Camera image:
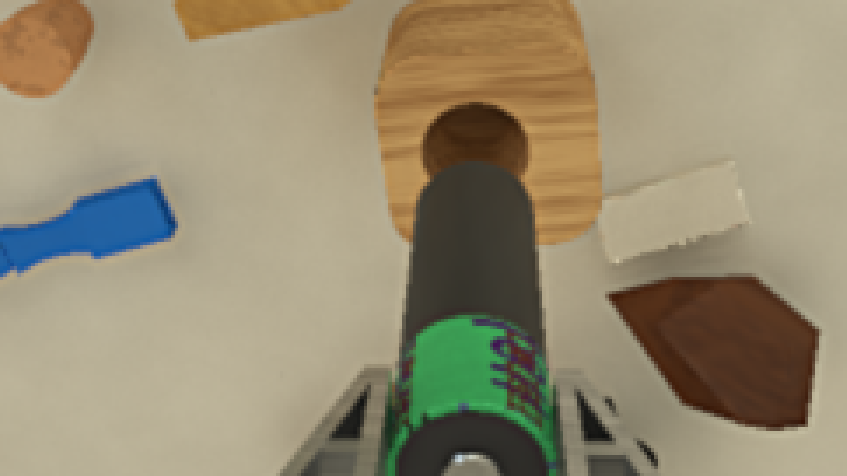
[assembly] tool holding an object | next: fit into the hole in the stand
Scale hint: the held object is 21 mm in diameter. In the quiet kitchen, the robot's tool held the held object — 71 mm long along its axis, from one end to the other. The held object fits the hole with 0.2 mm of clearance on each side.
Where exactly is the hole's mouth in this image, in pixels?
(475, 153)
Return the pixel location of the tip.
(474, 215)
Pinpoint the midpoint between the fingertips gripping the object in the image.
(472, 409)
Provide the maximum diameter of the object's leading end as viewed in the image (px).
119 px
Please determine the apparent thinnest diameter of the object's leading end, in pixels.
106 px
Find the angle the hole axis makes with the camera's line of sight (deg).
24°
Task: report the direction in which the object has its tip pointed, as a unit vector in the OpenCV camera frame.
[0.02, -0.47, 0.88]
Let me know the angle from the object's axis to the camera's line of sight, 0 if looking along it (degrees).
27°
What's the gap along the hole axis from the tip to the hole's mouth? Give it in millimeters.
27.1 mm
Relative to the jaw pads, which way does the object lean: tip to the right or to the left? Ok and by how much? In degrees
0°
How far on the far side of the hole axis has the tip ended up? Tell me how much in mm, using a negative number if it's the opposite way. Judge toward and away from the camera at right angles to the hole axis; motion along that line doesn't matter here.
-0.1
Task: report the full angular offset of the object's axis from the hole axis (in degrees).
0°
